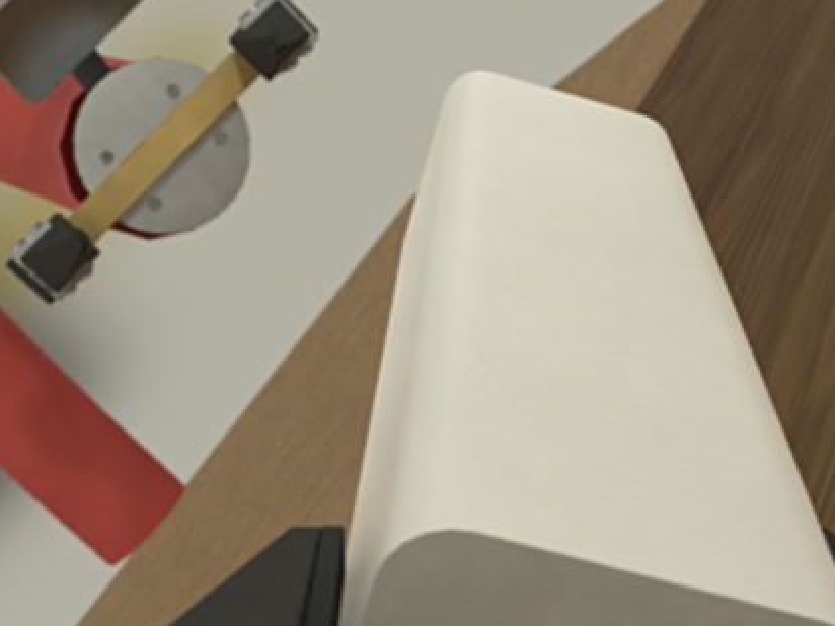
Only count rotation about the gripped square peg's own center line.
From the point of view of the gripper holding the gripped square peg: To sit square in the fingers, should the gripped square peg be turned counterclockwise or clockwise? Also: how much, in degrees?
Counterclockwise, 15°
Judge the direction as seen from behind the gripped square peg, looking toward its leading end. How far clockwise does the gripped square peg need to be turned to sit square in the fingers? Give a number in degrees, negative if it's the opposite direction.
-15
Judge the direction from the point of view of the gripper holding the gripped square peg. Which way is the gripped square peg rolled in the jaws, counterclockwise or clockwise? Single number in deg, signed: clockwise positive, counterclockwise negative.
15
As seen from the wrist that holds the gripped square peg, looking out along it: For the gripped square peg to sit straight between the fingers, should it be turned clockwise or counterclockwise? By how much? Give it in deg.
Counterclockwise, 15°
